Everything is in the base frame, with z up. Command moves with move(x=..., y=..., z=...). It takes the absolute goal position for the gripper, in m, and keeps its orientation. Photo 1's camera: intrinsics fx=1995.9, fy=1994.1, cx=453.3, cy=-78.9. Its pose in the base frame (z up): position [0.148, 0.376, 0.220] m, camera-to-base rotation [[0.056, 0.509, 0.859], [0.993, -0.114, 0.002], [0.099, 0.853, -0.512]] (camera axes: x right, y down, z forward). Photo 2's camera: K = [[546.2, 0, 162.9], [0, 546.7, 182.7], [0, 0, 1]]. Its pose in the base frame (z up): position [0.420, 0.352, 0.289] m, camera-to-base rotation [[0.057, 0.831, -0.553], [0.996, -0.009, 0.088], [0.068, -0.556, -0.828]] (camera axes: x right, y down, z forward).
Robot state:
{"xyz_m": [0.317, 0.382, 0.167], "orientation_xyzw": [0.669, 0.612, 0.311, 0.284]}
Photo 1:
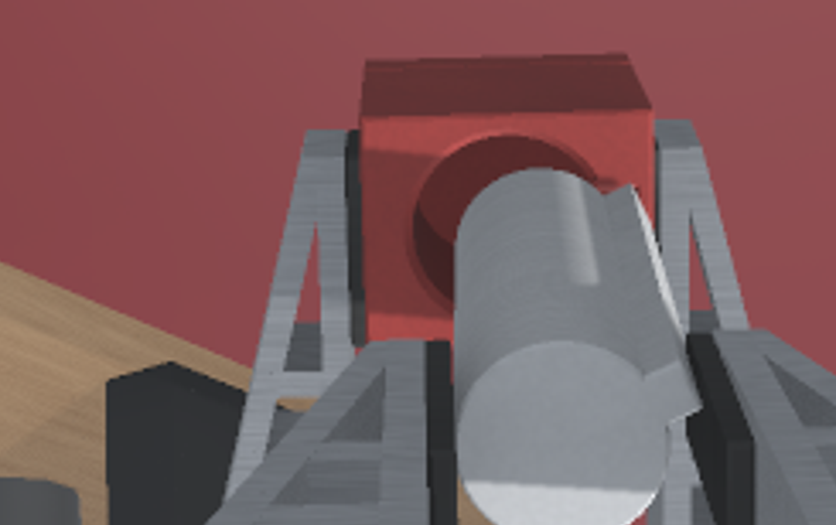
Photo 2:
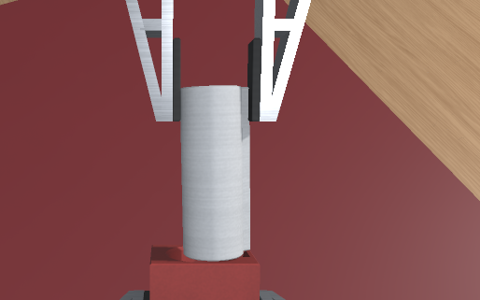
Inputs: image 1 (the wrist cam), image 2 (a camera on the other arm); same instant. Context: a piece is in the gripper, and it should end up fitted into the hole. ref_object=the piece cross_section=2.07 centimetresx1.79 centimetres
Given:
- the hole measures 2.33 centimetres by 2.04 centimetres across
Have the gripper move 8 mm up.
move(x=0.317, y=0.382, z=0.175)
